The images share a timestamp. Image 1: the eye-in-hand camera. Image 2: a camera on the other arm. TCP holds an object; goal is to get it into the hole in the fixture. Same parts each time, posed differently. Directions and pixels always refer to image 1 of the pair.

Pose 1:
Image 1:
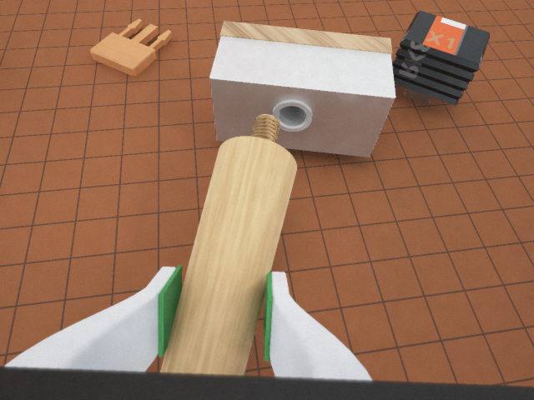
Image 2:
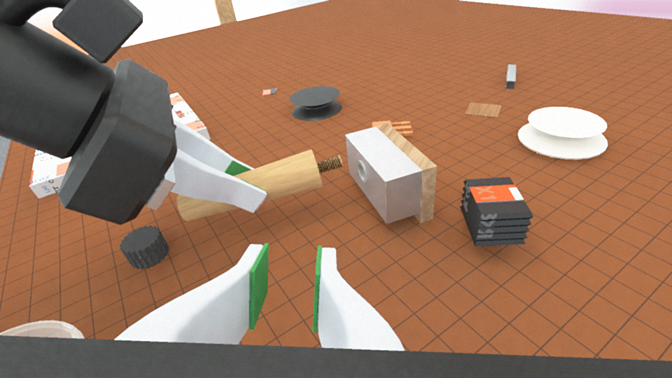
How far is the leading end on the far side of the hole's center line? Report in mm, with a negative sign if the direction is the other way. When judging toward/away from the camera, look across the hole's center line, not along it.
-7.7
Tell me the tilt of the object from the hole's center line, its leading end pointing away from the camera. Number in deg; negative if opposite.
-5
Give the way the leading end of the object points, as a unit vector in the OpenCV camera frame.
[0.20, -0.87, 0.45]

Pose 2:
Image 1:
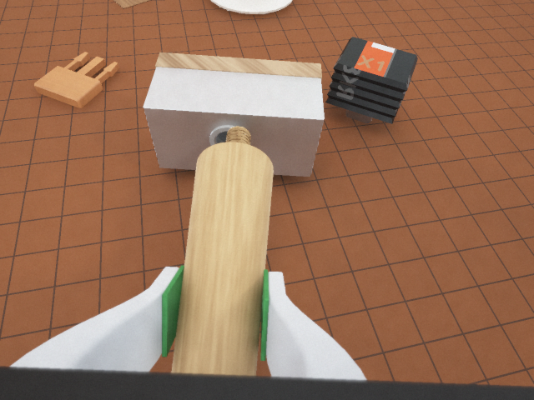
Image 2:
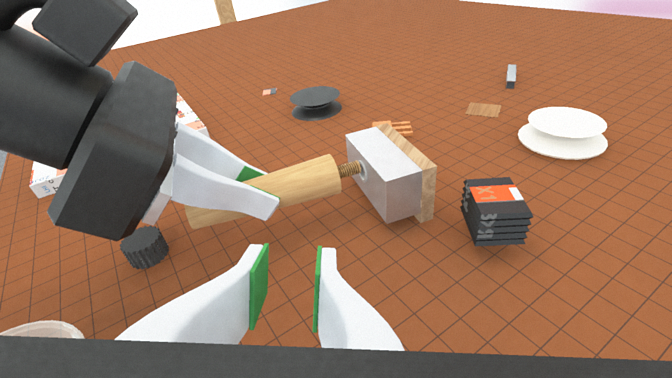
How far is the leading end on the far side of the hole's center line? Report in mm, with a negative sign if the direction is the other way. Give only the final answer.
-8.4
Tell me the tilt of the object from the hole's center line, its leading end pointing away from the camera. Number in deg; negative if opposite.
0
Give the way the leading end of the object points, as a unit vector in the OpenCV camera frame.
[0.03, -0.82, 0.57]

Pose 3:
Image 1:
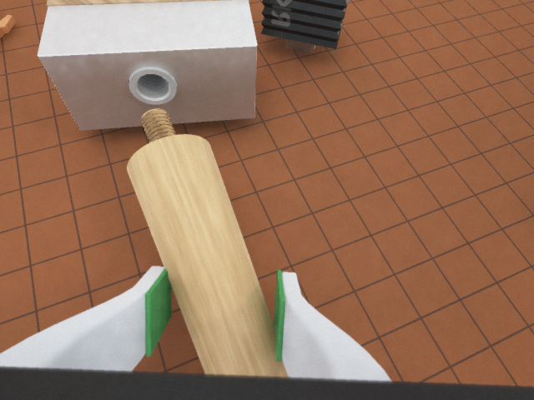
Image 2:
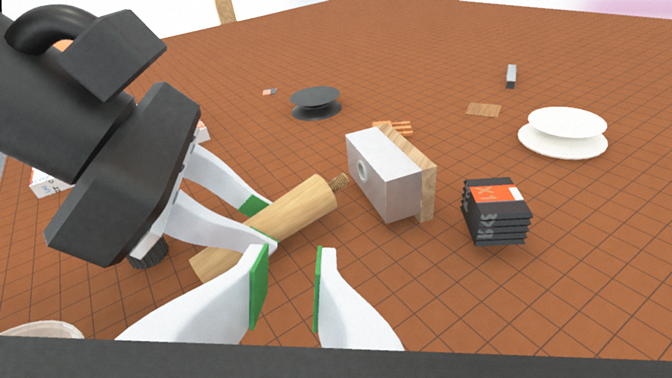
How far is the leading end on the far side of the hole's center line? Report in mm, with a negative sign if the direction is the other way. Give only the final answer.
1.8
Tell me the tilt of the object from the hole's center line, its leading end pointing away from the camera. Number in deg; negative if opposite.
-5
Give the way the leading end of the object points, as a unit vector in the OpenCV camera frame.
[-0.39, -0.87, 0.31]
